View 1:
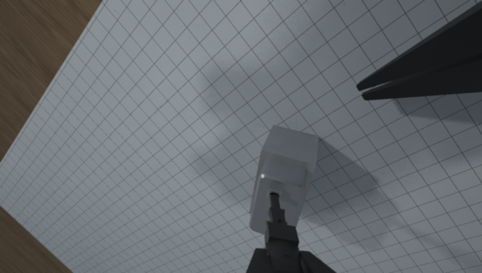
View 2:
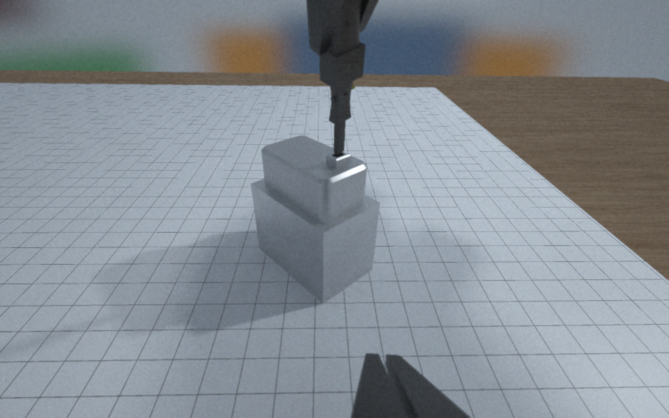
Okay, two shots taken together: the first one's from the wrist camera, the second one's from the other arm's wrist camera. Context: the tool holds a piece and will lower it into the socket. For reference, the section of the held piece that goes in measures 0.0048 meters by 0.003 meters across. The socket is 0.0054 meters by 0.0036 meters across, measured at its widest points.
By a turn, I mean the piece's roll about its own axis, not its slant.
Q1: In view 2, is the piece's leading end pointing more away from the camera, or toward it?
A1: Away

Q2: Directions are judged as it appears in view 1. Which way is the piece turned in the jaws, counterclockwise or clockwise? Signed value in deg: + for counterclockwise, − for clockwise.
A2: -6
